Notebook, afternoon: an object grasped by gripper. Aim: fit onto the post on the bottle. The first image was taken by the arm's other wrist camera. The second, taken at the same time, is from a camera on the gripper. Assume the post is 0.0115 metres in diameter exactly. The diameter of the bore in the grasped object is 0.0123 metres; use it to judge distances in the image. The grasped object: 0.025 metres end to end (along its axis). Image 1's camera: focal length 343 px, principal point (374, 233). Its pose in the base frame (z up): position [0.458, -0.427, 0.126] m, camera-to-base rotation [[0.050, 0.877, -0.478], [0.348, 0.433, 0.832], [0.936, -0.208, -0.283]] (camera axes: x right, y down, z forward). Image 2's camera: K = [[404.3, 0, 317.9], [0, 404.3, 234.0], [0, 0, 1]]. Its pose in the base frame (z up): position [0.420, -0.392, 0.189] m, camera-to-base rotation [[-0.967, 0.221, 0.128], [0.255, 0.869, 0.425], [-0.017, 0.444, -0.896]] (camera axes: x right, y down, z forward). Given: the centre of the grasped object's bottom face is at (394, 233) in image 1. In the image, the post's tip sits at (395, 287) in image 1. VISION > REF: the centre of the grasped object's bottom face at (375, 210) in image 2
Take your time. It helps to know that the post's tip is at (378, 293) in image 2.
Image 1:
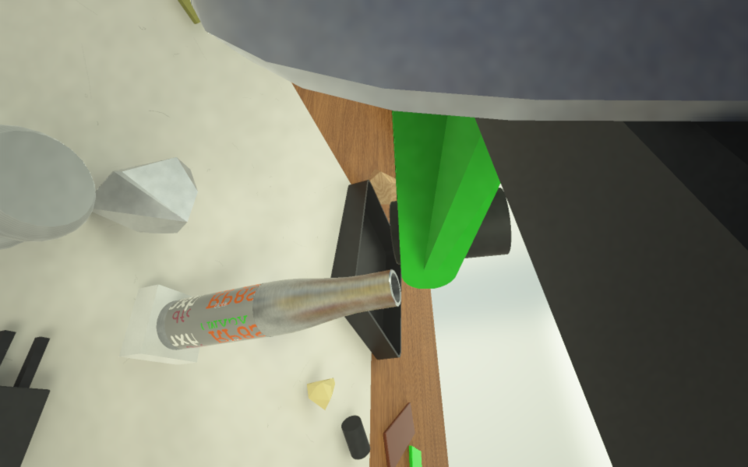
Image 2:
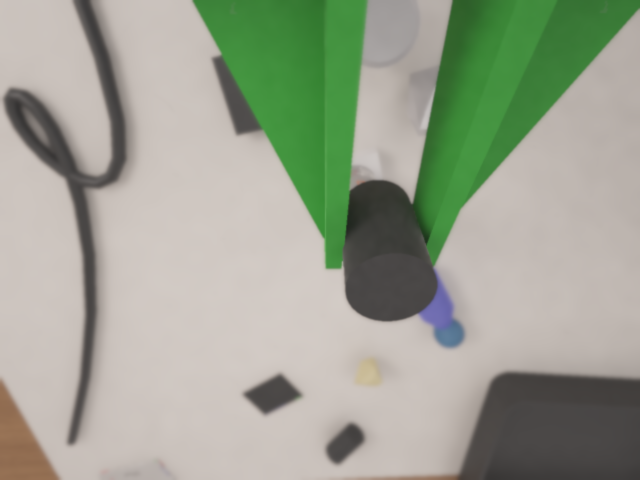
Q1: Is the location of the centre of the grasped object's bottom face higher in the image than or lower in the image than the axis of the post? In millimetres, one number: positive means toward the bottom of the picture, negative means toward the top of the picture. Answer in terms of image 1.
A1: -14.7
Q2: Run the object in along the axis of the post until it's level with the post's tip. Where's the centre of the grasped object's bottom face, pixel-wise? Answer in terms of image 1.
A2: (362, 240)
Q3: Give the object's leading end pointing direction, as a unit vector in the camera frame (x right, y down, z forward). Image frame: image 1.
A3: [-0.98, 0.11, 0.17]
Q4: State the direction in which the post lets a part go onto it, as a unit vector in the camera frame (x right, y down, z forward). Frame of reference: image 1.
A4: [-0.94, 0.21, 0.28]
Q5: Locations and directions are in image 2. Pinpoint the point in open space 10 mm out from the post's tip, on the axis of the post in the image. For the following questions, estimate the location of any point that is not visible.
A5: (383, 316)
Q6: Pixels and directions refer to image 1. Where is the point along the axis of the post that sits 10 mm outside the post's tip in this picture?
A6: (427, 282)
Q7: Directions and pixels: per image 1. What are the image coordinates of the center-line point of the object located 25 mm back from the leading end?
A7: (501, 221)
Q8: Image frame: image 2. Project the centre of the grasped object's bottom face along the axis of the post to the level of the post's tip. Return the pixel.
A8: (371, 196)
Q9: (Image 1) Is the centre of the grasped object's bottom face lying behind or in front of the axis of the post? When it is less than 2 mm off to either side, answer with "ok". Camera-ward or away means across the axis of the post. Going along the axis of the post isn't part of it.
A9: in front
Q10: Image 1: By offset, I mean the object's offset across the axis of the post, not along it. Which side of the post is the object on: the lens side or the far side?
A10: the lens side
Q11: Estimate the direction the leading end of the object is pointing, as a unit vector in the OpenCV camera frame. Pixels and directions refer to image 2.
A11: [0.01, -0.57, 0.82]
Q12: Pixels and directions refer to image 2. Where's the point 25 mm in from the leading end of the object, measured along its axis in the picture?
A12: (390, 288)
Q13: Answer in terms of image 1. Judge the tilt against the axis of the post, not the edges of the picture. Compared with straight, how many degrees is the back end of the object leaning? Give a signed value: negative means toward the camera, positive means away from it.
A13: +7.0°
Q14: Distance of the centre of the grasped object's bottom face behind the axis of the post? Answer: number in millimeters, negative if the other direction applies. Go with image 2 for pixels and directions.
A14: -27.7
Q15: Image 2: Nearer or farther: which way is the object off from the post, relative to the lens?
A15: Nearer
